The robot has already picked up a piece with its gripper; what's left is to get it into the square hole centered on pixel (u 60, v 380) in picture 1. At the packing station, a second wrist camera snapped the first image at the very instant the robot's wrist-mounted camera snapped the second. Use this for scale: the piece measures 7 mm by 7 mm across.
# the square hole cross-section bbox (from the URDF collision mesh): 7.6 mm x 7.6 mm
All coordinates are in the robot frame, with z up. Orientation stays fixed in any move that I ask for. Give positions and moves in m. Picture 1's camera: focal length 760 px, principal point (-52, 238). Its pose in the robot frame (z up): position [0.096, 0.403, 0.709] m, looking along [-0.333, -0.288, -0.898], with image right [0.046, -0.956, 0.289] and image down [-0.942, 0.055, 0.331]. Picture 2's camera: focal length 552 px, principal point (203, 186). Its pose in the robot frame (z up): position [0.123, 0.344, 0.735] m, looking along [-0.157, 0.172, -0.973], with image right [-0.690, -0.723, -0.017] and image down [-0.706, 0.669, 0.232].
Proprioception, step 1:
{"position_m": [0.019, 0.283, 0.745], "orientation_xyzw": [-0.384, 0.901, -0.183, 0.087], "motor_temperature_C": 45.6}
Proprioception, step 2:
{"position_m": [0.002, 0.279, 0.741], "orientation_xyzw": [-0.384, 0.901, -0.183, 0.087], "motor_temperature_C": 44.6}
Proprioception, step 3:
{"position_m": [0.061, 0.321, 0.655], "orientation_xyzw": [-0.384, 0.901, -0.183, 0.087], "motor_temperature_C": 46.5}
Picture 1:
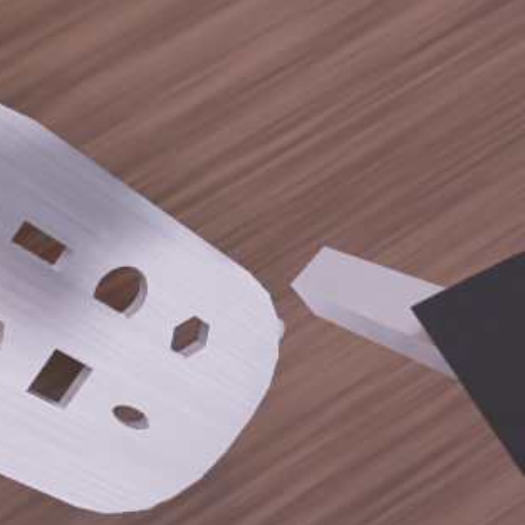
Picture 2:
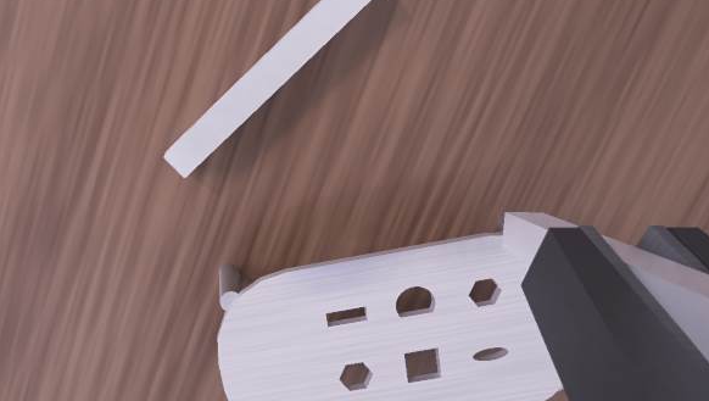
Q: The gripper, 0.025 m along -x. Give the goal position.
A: [0.036, 0.321, 0.655]
